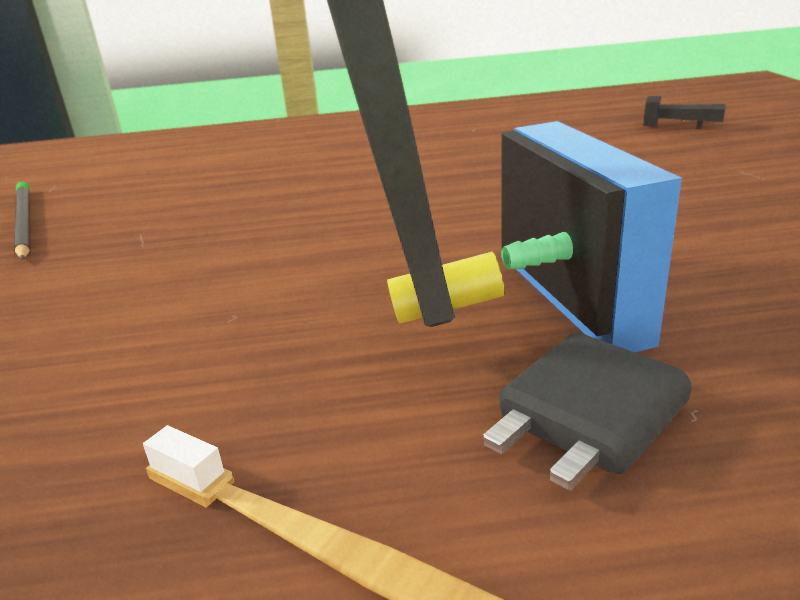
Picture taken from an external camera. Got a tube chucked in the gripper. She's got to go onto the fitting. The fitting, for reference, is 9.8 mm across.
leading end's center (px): (498, 273)
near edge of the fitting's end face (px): (510, 256)
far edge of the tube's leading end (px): (496, 273)
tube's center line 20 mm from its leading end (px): (441, 288)
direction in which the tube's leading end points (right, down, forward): [0.97, -0.26, -0.04]
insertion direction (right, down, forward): [0.95, -0.20, 0.22]
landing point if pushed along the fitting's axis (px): (509, 271)
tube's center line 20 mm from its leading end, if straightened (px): (443, 285)

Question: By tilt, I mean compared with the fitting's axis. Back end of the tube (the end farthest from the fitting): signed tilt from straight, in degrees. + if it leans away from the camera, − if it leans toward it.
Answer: 15°

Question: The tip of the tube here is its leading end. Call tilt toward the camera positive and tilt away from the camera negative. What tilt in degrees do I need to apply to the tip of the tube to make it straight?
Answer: -15°

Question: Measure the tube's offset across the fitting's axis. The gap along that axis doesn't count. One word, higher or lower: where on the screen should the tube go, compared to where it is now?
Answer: higher

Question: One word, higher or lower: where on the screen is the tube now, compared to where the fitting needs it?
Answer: lower

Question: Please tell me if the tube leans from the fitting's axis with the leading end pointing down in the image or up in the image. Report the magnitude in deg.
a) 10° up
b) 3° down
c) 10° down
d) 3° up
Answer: d
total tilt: 16°
